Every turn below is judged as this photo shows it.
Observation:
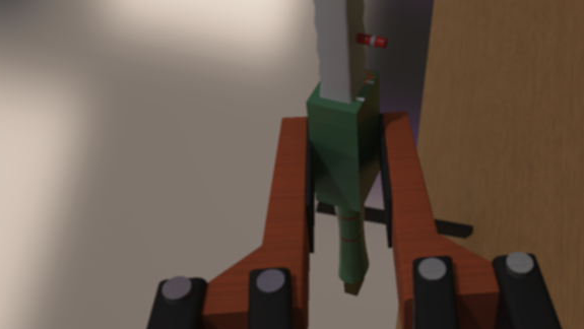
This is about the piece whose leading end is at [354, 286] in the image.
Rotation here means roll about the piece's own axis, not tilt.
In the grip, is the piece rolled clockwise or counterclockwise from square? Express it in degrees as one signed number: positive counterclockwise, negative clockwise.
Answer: -23
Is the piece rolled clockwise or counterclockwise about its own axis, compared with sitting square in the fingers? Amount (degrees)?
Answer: Clockwise, 23°
